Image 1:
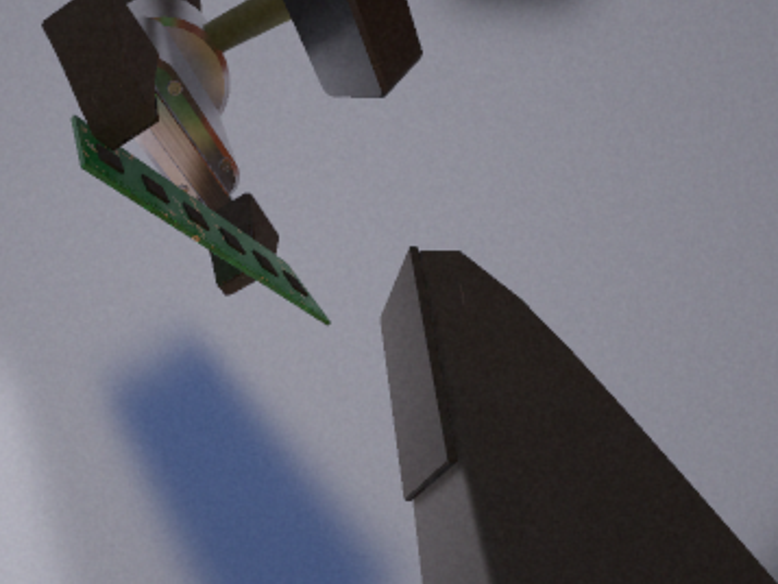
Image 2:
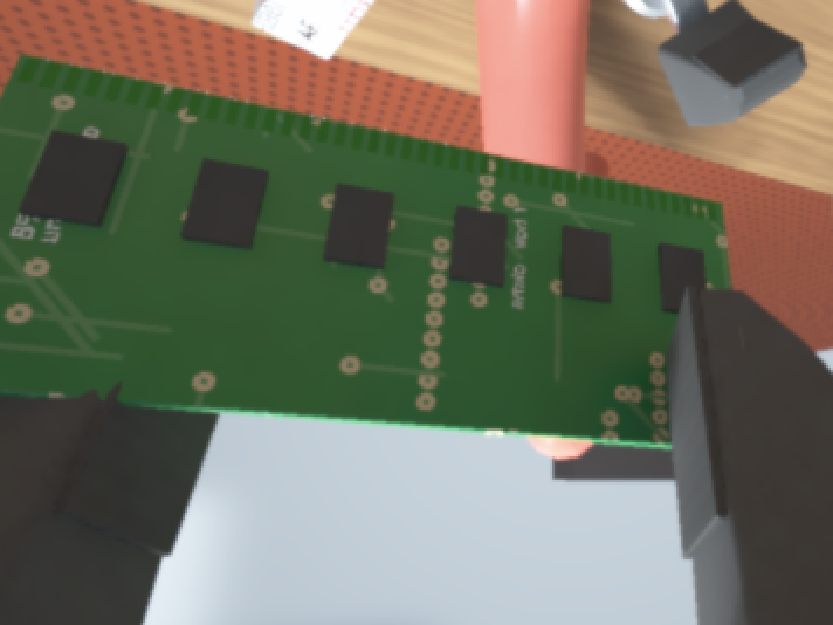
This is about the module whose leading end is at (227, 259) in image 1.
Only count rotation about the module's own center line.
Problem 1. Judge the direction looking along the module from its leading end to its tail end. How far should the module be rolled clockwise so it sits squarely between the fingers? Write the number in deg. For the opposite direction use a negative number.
16.7
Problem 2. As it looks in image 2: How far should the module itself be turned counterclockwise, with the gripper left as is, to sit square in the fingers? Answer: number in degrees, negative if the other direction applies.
16.7
